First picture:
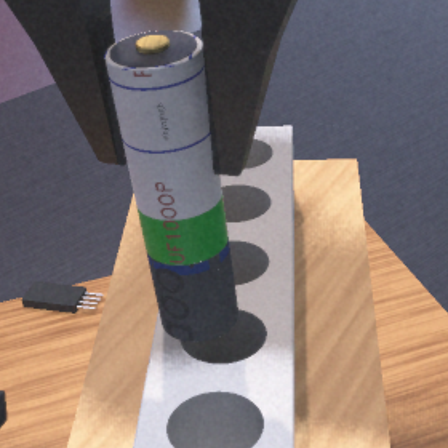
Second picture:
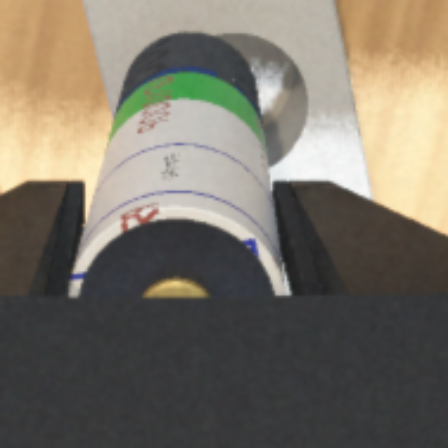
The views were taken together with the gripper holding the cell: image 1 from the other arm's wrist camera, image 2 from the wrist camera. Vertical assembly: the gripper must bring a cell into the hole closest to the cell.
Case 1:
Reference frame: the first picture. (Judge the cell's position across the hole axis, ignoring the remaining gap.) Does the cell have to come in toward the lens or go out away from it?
in
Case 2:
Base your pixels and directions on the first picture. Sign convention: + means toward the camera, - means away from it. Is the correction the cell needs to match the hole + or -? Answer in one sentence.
The correction is +.
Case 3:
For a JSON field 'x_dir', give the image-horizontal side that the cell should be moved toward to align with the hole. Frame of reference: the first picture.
right
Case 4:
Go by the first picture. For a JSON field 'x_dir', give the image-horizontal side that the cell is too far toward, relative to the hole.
left
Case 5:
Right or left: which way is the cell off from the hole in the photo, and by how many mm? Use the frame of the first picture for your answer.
Left, 5.0 mm
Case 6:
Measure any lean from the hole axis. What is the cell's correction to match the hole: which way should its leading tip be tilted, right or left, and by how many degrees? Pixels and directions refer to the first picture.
Left, 3 degrees
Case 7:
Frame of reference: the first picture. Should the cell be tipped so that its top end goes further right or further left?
right
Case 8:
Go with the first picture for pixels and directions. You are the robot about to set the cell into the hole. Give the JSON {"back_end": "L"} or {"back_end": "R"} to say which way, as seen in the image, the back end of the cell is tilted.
{"back_end": "L"}
